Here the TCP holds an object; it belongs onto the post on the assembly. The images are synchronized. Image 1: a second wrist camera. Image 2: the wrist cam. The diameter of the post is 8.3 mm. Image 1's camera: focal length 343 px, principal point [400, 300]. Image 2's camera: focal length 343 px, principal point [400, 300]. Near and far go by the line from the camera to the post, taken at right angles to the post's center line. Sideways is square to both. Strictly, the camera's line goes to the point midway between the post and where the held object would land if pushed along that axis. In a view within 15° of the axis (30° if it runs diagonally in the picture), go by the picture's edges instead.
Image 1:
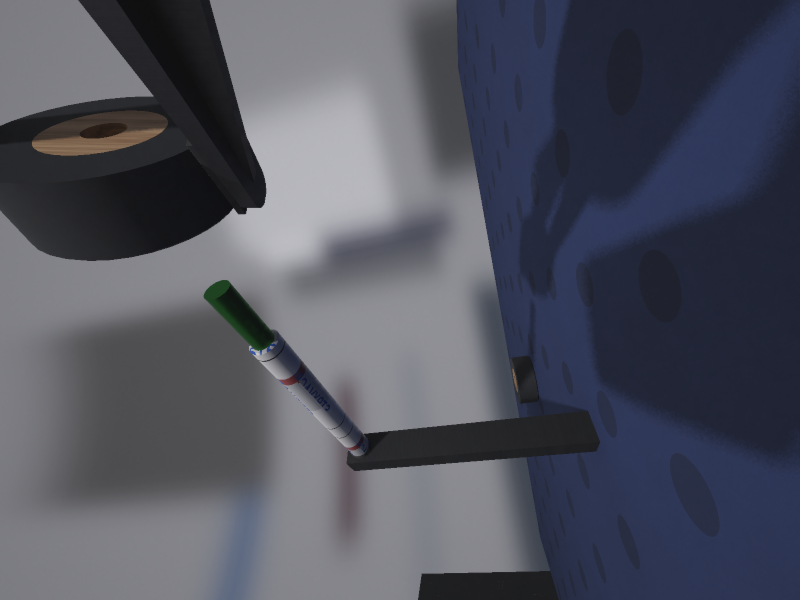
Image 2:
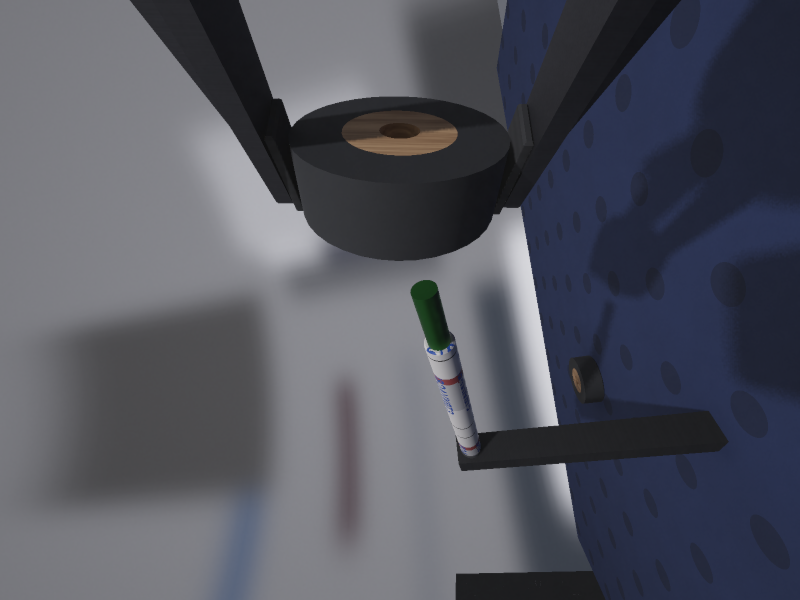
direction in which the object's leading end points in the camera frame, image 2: [-0.02, 0.69, 0.72]
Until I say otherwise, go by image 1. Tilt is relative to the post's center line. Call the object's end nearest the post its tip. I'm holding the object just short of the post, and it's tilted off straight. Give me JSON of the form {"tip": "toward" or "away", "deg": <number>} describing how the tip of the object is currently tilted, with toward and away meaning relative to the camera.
{"tip": "away", "deg": 11.1}
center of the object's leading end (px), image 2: [398, 203]
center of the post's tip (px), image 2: [423, 289]
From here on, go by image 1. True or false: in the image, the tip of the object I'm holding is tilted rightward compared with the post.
False
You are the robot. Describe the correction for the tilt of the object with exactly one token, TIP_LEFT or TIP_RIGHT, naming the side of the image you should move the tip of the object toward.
TIP_RIGHT
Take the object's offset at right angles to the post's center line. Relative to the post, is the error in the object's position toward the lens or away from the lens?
Away from the lens
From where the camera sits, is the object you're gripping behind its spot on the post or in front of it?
Behind
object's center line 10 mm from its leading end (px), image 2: [399, 163]
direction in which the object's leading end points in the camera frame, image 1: [-0.02, 0.69, 0.72]
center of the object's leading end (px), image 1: [146, 203]
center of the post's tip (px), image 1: [216, 289]
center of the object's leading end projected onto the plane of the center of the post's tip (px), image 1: [218, 284]
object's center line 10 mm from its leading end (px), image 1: [122, 163]
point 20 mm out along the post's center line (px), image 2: [407, 235]
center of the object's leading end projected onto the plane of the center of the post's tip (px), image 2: [422, 284]
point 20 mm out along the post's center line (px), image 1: [167, 235]
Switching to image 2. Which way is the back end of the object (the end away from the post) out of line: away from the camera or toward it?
Toward it
